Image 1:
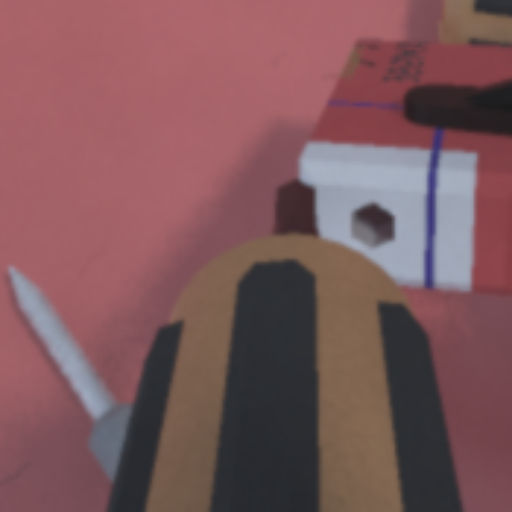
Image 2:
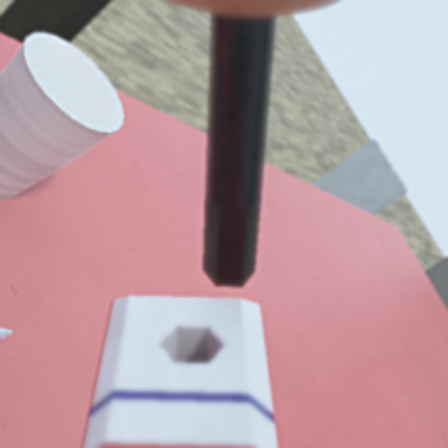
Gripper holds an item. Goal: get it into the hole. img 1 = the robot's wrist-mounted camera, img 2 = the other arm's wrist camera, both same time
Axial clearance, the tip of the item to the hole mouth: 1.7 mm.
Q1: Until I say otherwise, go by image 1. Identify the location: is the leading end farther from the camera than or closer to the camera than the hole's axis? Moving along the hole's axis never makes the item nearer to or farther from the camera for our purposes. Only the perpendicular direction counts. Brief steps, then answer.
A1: Image 1: leading end at (296, 198), hole at (372, 226)
Image 2: leading end at (228, 273), hole at (192, 342)
Let g be the gap along the axis, d the offset away from image 1's camera, and s the offset to the right in image 1
s ≈ -9.3 mm
In image 1 it looks -0.5 mm out along the axis: 0.43 g + 0.9 d + 0.07 s = -0.5
In image 2 it looks 6.6 mm out along the axis: 0.79 g + 0.19 d - 0.59 s = 6.6
Solving: g = 1.5 mm, d = -0.6 mm
Final answer: Closer

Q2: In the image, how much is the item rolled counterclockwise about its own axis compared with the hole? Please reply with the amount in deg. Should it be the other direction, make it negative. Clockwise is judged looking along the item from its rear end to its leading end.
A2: -1

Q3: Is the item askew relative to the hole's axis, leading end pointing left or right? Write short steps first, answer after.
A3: Leading end at (296, 198)
50 mm back along its center line: (290, 480)
If it were straight, that would be at (173, 472)
The difference has a component of 113.0 px right
At about 13.96 px/mm, that's 113.0 / 13.96 = 8.1 mm
Its rear end leans asin(8.1 / 50) = 9° that way, so its leading end points left
Final answer: Left

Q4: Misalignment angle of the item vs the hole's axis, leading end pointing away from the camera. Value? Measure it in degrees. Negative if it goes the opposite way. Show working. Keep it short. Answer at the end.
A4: Leading end at (296, 198)
50 mm back along its center line: (290, 480)
If it were straight, that would be at (173, 472)
The difference has a component of 31.0 px closer to the camera
At about 11.93 px/mm, that's 31.0 / 11.93 = 2.6 mm
Its rear end leans asin(2.6 / 50) = 3° that way, so its leading end points farther from the camera
Final answer: 3

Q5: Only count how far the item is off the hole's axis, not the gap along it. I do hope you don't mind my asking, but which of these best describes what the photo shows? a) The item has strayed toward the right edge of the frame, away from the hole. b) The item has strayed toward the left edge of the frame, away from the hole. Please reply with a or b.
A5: b

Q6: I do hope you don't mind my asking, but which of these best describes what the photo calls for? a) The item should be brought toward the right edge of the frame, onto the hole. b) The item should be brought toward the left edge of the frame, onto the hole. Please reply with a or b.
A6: a

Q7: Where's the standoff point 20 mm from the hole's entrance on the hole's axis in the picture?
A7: (349, 311)

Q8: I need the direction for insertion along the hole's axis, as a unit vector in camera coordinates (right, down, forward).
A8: [0.19, -0.21, 0.96]

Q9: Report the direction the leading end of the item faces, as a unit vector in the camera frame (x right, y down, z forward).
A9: [0.02, -0.21, 0.98]

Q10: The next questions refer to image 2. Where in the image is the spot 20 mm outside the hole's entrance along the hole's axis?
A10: (197, 131)

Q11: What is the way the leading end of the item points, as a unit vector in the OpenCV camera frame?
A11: [-0.02, 0.86, 0.51]

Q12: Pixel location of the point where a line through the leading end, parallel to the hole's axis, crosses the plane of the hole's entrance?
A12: (228, 287)

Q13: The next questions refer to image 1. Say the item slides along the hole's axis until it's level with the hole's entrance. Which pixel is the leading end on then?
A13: (298, 192)
